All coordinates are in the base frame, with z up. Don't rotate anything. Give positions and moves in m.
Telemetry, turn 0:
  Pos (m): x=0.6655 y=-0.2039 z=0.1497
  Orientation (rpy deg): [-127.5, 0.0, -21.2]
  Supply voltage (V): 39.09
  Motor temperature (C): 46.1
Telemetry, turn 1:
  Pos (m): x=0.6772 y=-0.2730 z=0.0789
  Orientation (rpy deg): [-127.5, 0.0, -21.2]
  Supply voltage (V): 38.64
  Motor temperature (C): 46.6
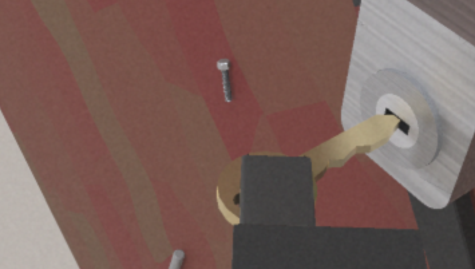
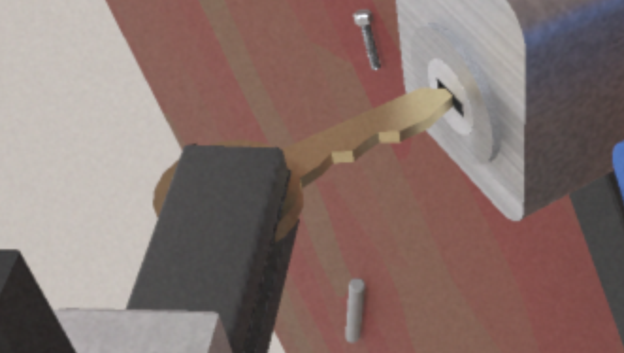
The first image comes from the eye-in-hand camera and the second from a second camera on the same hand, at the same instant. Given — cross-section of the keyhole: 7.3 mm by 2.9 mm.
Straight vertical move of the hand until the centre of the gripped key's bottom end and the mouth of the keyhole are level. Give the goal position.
x=0.6772 y=-0.2730 z=0.0787
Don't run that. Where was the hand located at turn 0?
x=0.6655 y=-0.2039 z=0.1497
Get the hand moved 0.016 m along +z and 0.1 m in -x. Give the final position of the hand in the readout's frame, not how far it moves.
x=0.5772 y=-0.2730 z=0.0949
